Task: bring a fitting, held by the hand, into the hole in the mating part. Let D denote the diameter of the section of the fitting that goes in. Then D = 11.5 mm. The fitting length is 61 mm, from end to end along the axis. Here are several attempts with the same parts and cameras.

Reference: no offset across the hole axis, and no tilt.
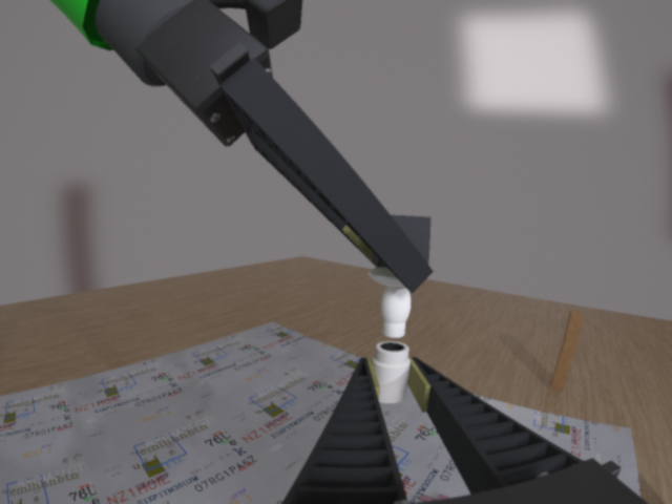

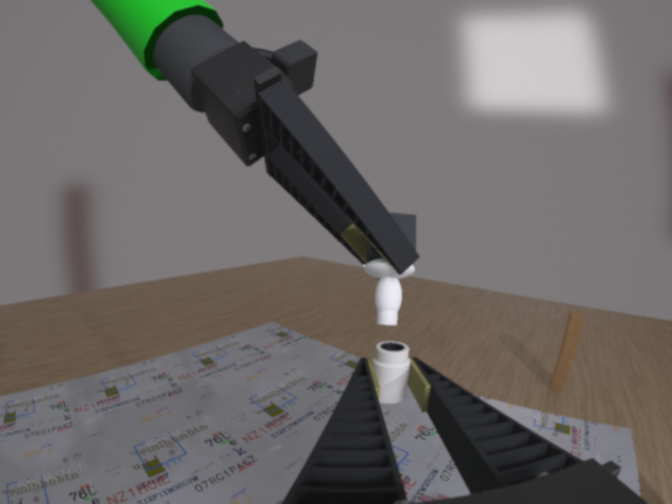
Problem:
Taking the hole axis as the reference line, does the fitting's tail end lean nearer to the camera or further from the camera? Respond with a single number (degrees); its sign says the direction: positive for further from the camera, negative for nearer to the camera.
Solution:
17.2
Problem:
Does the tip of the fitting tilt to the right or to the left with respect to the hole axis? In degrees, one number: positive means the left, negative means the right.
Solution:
-1.0
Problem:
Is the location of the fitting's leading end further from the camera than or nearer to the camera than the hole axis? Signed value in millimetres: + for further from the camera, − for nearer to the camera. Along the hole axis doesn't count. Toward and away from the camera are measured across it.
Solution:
10.1

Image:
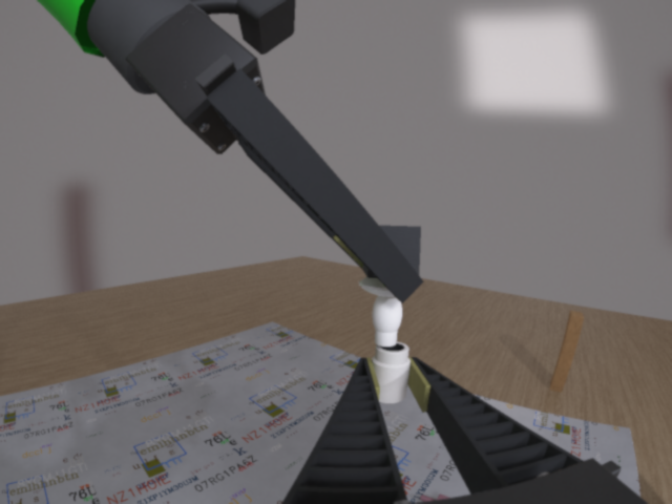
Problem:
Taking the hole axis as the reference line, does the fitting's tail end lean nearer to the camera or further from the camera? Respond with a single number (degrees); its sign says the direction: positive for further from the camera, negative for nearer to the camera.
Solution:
-0.7
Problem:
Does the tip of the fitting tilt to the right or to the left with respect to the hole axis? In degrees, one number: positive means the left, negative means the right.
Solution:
-0.8
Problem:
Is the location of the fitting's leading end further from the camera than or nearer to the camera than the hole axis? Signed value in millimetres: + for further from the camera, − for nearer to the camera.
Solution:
-1.0

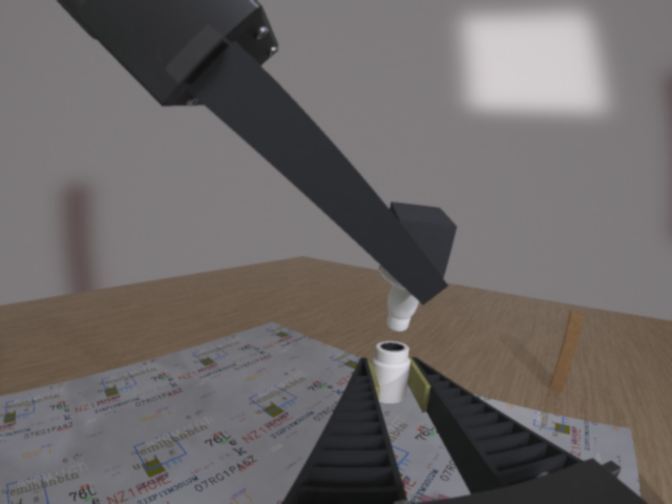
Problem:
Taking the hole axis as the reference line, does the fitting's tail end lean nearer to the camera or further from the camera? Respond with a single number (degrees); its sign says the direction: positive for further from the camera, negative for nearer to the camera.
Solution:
-20.7
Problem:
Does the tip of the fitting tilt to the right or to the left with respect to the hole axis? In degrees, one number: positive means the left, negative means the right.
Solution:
7.5
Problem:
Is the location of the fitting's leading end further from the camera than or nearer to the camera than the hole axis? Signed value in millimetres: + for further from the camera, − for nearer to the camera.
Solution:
0.4

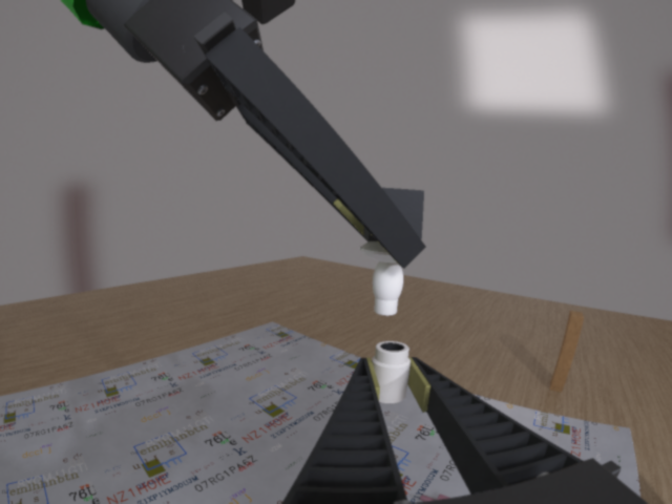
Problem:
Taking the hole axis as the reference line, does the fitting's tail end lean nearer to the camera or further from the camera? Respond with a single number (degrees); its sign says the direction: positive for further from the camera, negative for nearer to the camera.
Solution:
-3.3
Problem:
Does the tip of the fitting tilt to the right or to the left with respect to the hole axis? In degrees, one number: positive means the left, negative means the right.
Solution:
1.1
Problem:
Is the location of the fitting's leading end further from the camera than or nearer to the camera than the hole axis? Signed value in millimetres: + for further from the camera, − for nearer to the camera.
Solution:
-2.1

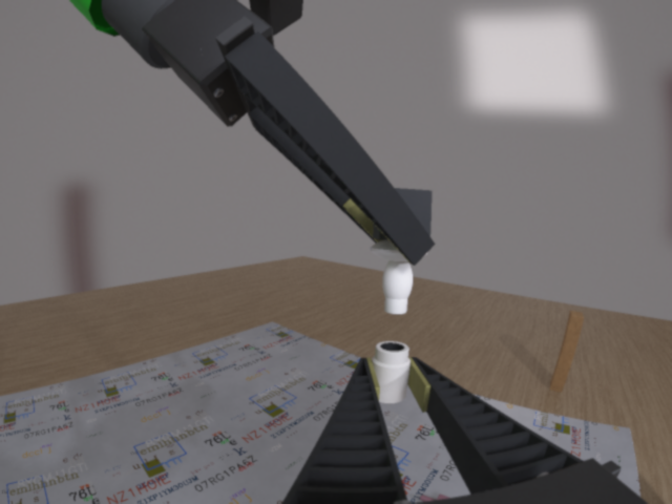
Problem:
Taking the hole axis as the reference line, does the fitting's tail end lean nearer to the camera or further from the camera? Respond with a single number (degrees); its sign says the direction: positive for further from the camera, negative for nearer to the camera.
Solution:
-0.2
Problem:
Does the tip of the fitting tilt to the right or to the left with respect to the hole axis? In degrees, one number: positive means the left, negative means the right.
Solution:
0.1
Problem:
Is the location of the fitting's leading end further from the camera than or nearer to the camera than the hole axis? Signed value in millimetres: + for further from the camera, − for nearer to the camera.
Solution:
0.1

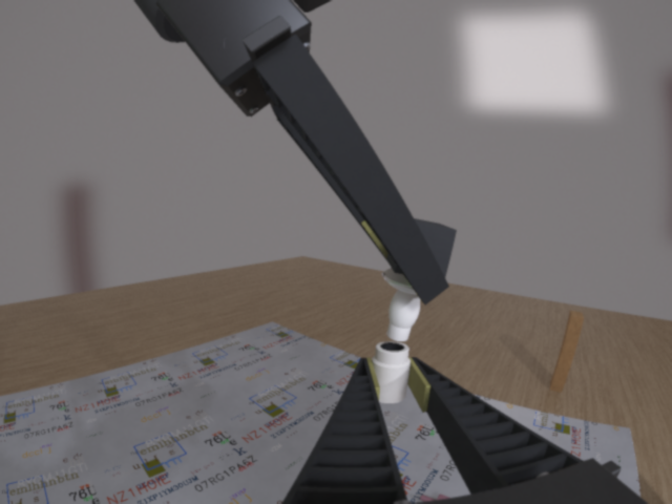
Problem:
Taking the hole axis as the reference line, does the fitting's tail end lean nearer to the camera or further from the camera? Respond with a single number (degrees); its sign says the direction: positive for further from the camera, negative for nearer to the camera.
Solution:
-6.2
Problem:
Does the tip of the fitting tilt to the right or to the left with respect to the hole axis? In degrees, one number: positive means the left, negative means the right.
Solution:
9.2
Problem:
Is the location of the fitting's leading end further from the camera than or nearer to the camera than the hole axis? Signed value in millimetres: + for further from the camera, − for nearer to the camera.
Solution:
-0.1

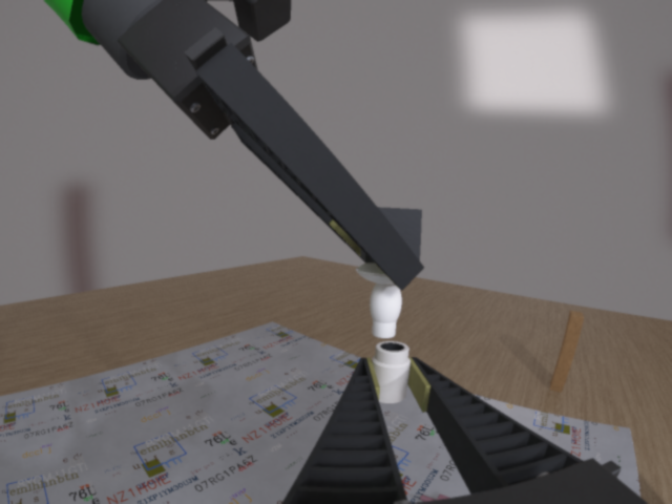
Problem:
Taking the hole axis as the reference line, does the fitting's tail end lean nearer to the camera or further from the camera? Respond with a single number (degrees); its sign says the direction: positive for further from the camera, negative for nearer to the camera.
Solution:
0.0
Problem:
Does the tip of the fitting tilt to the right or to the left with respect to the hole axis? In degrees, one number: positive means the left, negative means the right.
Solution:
0.0
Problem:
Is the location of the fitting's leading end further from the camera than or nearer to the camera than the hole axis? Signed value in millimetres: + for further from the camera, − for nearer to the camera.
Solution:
-9.1
